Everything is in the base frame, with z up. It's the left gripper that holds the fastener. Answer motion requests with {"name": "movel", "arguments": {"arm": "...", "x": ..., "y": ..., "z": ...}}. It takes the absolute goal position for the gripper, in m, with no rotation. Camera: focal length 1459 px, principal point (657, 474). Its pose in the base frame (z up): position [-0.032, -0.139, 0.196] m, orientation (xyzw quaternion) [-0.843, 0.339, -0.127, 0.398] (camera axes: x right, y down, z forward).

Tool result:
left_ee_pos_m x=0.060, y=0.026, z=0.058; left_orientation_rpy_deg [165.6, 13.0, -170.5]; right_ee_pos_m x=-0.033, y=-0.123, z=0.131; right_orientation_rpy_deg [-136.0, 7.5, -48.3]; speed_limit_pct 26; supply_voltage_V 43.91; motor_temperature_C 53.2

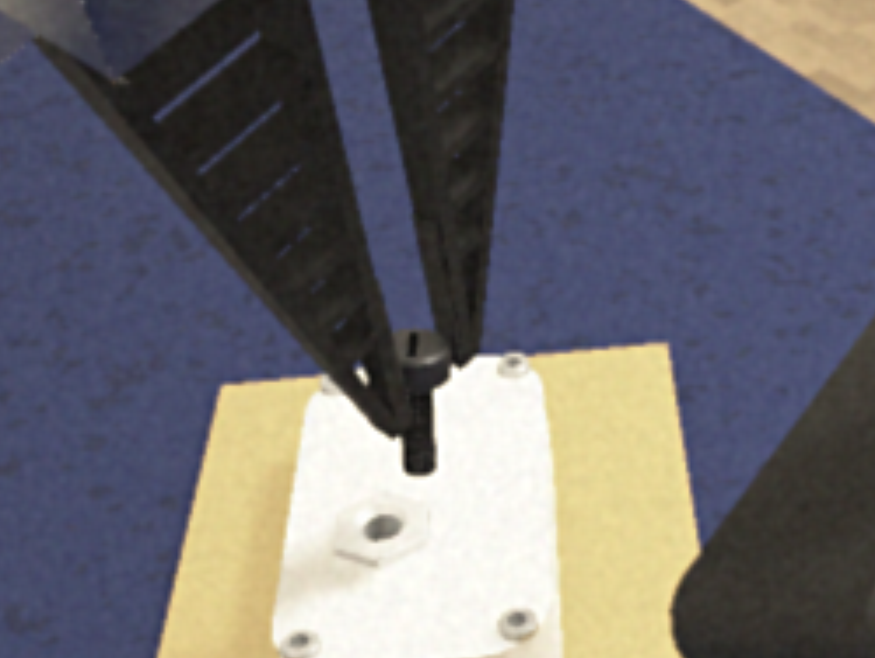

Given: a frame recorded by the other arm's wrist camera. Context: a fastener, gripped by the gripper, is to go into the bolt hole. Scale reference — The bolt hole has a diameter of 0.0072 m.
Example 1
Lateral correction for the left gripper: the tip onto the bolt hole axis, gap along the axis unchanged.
{"name": "movel", "arguments": {"arm": "left", "x": 0.057, "y": 0.039, "z": 0.058}}
